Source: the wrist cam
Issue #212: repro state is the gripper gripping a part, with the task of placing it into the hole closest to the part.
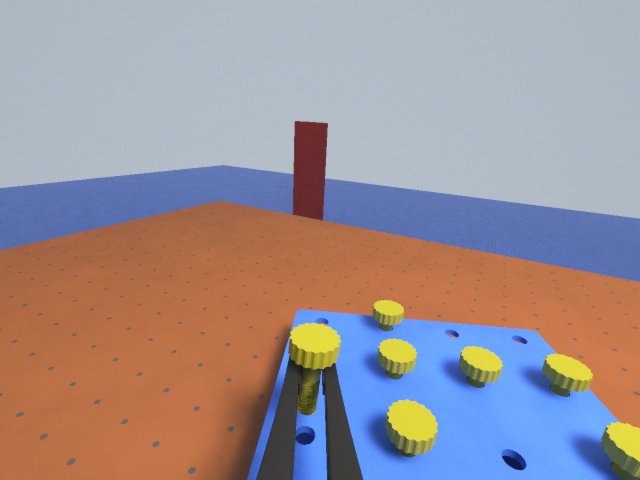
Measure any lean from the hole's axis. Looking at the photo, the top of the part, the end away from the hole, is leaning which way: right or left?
right
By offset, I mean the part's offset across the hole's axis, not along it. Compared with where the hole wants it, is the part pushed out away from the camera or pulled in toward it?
Pushed out
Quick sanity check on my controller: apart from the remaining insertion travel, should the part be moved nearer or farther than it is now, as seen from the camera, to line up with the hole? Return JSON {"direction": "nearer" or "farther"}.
{"direction": "nearer"}
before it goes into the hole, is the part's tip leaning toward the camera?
yes
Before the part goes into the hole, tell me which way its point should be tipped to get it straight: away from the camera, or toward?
Away
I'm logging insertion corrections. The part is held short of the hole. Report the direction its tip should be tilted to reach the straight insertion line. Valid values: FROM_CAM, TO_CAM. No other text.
FROM_CAM
